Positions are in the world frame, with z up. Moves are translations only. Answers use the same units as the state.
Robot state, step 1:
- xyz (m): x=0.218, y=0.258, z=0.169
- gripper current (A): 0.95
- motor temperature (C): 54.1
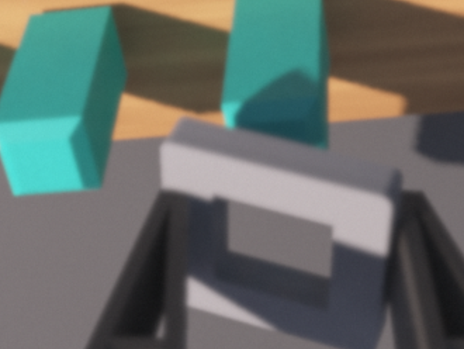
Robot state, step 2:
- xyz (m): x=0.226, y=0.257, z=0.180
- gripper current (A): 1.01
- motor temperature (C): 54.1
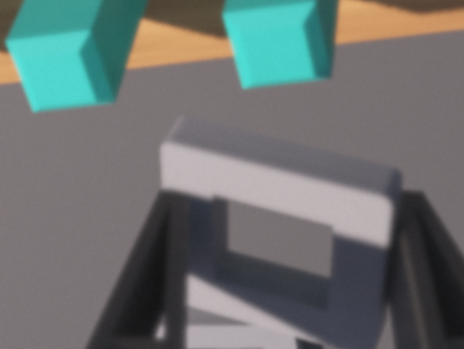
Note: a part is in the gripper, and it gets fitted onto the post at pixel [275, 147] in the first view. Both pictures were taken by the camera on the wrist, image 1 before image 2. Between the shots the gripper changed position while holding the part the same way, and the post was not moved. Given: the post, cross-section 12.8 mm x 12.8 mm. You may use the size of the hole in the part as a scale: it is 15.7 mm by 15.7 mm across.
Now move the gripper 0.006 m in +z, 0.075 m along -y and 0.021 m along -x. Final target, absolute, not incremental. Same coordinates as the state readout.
x=0.205, y=0.182, z=0.186
